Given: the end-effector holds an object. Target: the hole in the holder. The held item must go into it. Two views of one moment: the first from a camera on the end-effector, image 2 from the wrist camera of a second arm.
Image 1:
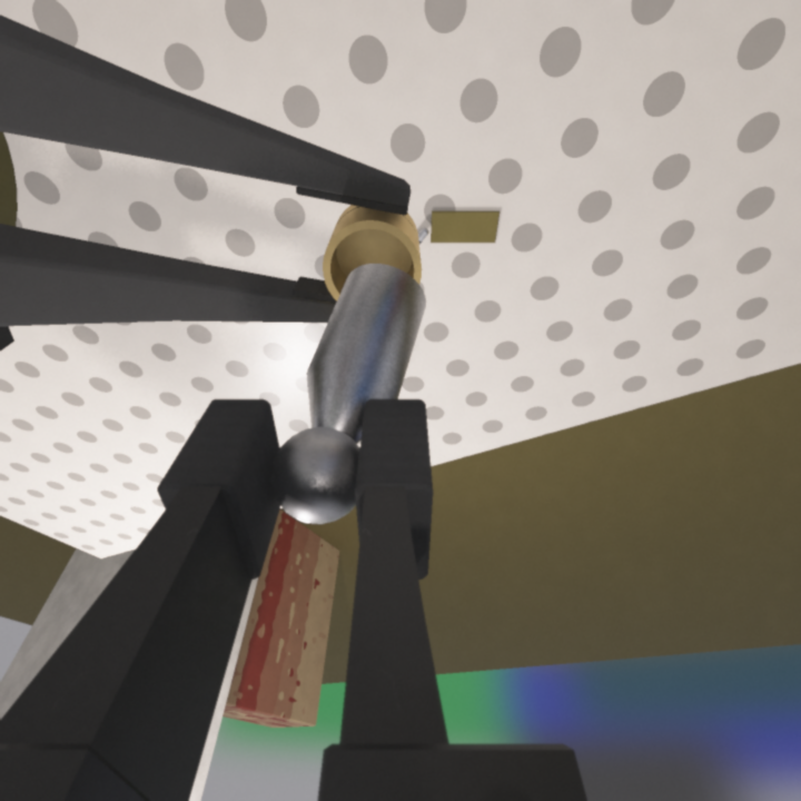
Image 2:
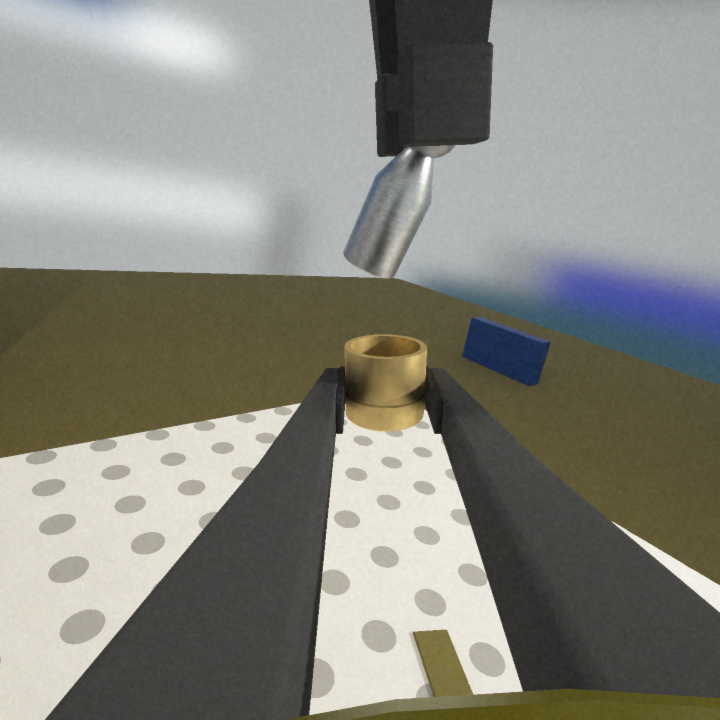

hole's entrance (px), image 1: (372, 272)
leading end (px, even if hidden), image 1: (386, 294)
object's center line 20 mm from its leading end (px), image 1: (358, 371)
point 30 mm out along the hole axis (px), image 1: (364, 326)
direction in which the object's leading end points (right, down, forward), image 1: [0.25, -0.84, 0.49]
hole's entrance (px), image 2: (385, 345)
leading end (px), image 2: (368, 264)
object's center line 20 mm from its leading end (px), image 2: (397, 202)
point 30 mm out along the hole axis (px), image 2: (387, 248)
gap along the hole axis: 25 mm
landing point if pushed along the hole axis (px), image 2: (368, 342)
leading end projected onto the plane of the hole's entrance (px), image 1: (388, 253)
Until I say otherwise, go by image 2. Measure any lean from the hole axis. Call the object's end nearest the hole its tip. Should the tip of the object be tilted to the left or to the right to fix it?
The tip should be tilted to the right.
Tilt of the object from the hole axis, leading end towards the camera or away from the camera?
away
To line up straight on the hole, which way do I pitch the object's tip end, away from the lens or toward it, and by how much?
Toward the lens, 10°
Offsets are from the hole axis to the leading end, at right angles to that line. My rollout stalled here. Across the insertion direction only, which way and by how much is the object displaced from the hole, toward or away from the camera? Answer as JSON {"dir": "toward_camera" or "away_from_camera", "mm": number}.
{"dir": "away_from_camera", "mm": 3}
